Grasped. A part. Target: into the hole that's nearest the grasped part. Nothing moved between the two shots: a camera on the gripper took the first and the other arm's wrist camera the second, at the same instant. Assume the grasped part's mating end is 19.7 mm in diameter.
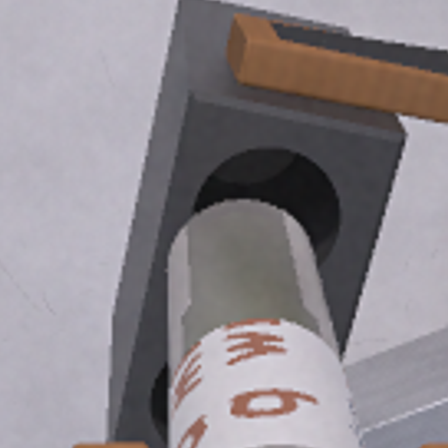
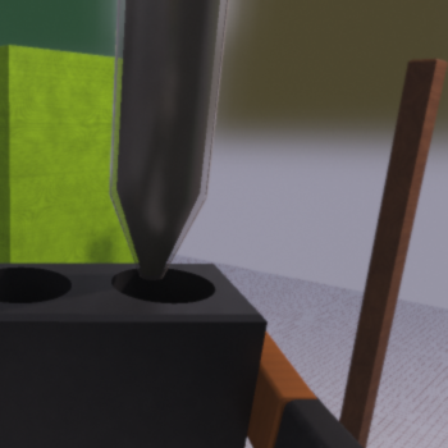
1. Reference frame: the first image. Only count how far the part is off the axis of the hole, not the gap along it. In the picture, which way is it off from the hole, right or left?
left
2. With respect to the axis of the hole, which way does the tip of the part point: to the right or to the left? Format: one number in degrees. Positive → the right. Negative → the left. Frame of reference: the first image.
0
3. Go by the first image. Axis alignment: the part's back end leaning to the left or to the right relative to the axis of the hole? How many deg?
0°
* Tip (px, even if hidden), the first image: [234, 225]
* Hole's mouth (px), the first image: [266, 220]
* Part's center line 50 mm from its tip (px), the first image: [255, 375]
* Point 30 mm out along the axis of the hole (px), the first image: [283, 298]
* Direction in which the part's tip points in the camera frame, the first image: [0.00, -0.47, 0.88]
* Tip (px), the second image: [151, 276]
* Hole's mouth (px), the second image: [162, 284]
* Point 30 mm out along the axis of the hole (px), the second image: [177, 135]
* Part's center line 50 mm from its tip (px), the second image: [170, 18]
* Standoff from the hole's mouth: 0.2 mm
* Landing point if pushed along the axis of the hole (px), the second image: [151, 277]
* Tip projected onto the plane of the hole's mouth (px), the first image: [234, 224]
